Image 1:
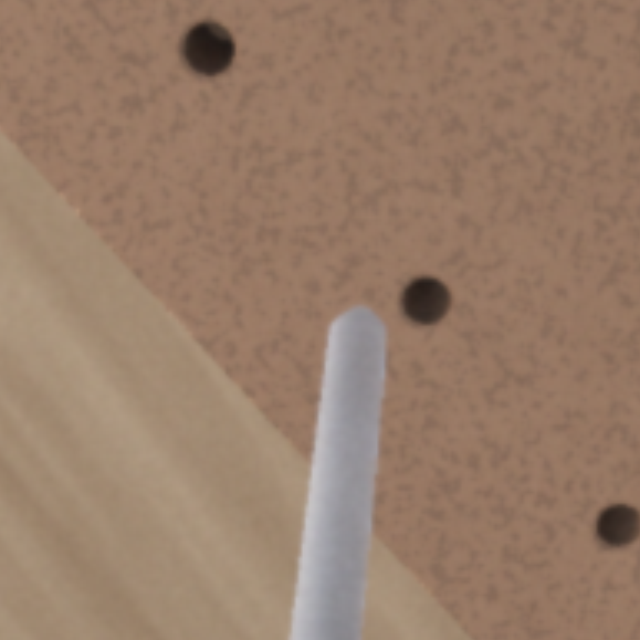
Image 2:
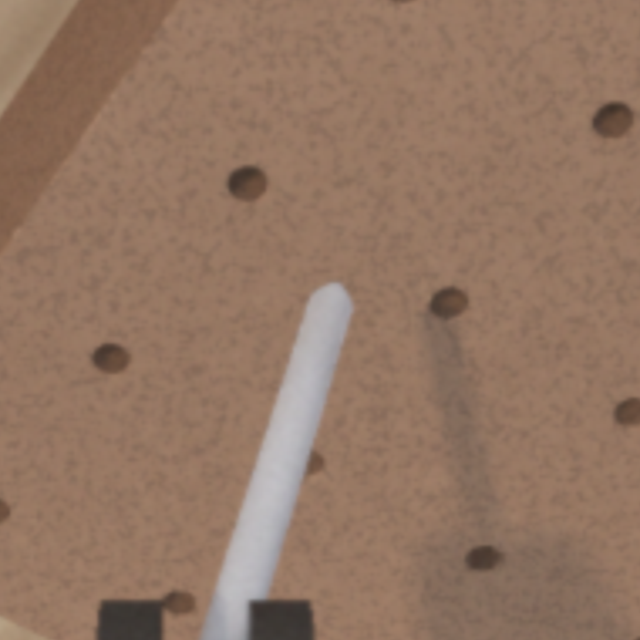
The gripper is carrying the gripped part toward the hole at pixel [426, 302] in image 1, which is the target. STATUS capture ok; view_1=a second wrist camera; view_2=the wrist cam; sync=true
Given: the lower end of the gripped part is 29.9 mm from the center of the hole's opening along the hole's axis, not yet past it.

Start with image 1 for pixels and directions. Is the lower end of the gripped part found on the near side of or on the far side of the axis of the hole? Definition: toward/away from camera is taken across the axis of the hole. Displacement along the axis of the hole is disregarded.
Near side
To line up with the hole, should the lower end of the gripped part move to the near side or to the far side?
Far side
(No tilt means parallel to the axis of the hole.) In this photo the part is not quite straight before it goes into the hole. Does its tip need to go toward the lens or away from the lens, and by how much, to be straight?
Away from the lens, 14°
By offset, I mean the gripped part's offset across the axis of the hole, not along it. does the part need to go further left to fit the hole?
no
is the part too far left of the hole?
yes
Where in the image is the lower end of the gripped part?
[360, 316]
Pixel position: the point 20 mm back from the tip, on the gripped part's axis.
[341, 493]
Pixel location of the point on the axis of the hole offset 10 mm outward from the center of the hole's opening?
[424, 342]
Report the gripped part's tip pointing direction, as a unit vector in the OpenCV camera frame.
[0.08, -0.70, 0.71]
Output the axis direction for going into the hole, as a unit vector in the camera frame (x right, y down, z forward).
[0.08, -0.51, 0.86]
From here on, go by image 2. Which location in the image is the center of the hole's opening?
[247, 186]
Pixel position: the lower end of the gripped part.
[335, 290]
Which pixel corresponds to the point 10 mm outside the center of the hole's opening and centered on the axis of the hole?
[249, 235]
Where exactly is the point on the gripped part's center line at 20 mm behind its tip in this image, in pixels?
[292, 426]
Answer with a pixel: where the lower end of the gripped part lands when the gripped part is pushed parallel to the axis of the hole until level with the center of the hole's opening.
[319, 132]
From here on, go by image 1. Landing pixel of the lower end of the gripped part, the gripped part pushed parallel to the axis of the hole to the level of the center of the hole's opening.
[378, 198]
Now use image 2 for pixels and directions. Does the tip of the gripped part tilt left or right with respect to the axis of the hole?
Right
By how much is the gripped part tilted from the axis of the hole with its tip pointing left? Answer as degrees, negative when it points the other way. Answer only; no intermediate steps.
-14
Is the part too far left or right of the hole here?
right
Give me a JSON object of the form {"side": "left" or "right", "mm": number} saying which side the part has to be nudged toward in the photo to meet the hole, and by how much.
{"side": "left", "mm": 8.0}
